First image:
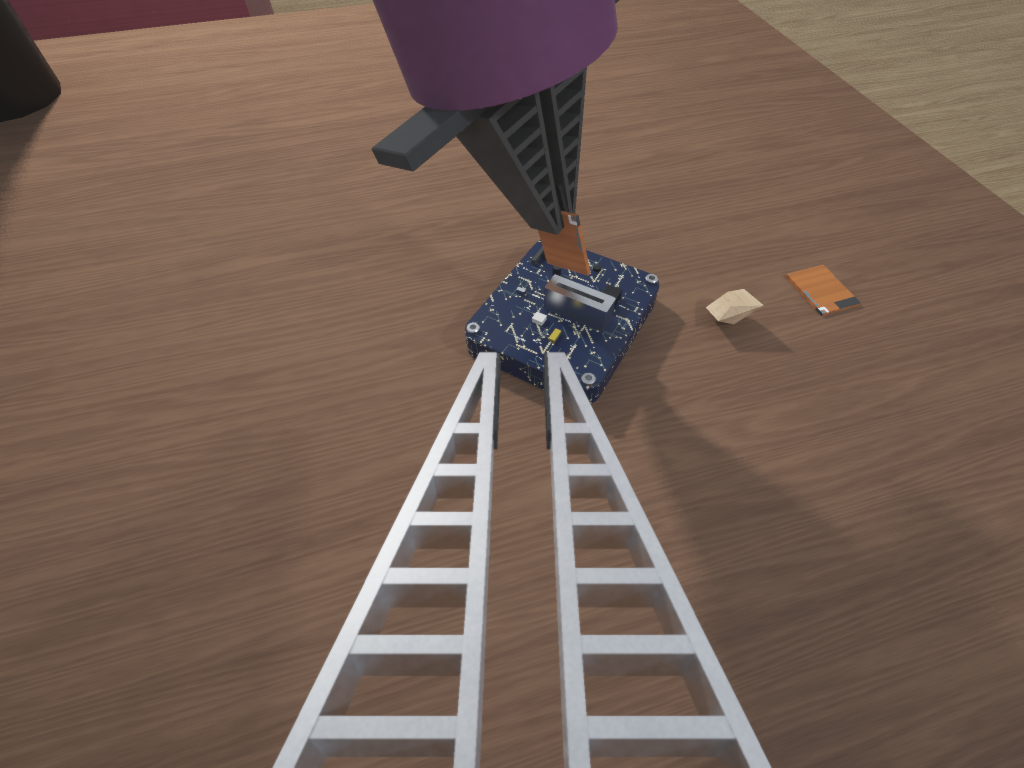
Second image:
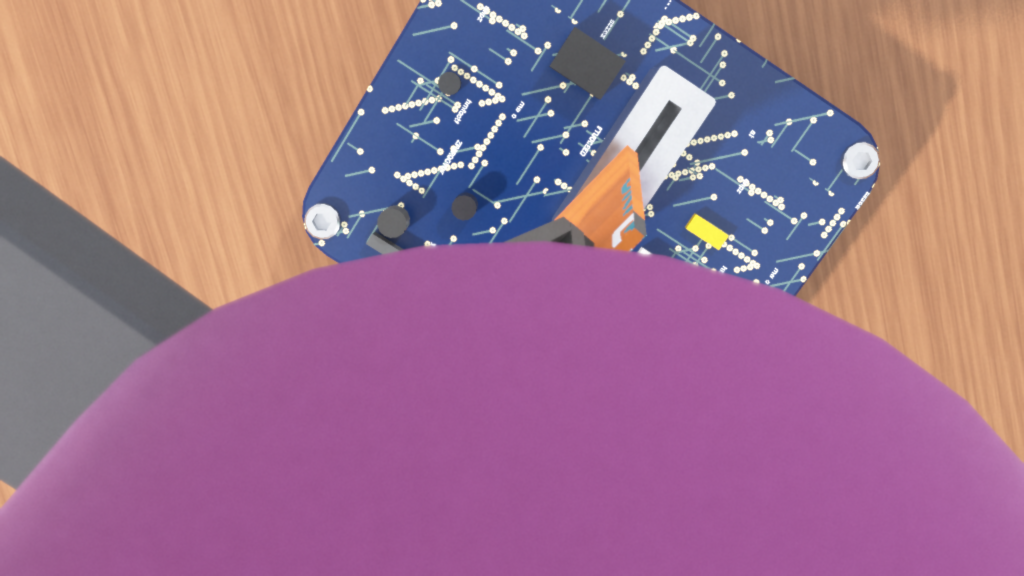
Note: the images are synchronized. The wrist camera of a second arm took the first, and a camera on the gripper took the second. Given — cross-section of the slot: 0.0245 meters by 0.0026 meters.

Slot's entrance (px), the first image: (579, 292)
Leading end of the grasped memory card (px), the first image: (568, 268)
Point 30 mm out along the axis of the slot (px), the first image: (585, 241)
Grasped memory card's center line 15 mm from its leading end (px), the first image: (562, 242)
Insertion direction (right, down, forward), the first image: [0.00, 0.59, 0.81]
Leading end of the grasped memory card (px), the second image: (579, 202)
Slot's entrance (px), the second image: (633, 167)
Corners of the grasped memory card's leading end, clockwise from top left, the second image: (627, 144), (637, 153), (534, 257), (525, 249)
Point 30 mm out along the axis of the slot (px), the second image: (656, 186)
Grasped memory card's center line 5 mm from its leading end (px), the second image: (579, 214)
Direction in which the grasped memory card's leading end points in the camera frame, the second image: [0.08, -0.44, 0.89]
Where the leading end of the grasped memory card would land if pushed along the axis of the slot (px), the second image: (577, 197)
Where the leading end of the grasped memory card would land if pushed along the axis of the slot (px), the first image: (567, 279)

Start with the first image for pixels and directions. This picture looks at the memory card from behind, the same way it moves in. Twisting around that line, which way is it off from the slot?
Clockwise.

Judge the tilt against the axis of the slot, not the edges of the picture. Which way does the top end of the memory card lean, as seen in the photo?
Left

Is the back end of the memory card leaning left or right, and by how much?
Left, 15.1°

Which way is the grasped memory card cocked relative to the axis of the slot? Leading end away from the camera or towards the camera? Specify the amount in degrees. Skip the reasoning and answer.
0.9° towards

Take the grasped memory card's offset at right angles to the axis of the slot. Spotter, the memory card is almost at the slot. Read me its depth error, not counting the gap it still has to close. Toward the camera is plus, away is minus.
-8 mm

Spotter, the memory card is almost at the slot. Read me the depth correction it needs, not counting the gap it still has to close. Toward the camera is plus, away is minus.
+8 mm

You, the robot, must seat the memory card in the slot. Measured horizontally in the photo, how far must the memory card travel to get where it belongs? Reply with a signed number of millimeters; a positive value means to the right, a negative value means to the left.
+7 mm
